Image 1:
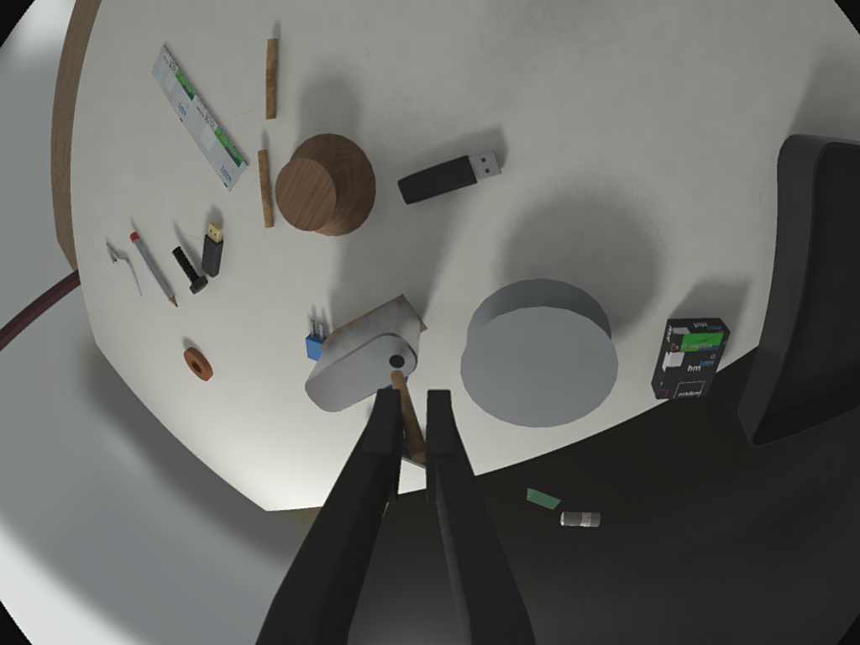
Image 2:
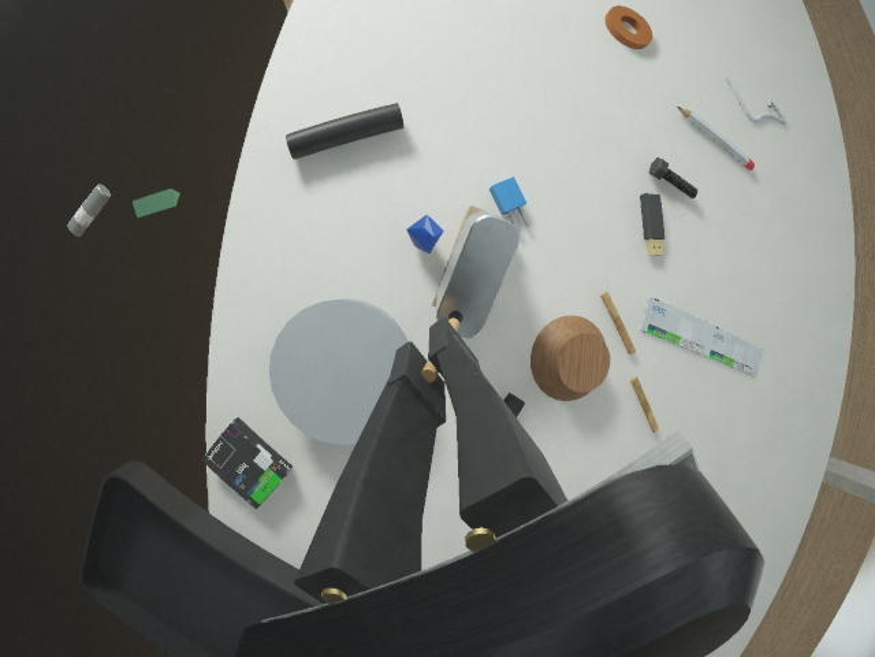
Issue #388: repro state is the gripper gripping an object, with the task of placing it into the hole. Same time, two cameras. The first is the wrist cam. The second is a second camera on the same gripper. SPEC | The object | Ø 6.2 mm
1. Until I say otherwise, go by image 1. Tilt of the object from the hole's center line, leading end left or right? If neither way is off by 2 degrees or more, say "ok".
left
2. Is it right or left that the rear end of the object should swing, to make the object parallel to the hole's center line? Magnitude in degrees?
left, 15 degrees
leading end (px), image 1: (396, 375)
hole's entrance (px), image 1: (396, 361)
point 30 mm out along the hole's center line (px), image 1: (389, 399)
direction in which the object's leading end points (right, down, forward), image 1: [-0.26, -0.45, 0.86]
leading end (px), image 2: (453, 324)
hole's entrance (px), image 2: (455, 318)
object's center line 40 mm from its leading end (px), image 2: (434, 363)
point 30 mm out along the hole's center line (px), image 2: (458, 338)
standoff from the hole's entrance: 11 mm
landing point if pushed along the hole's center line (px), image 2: (452, 317)
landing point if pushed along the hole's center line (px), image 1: (399, 363)
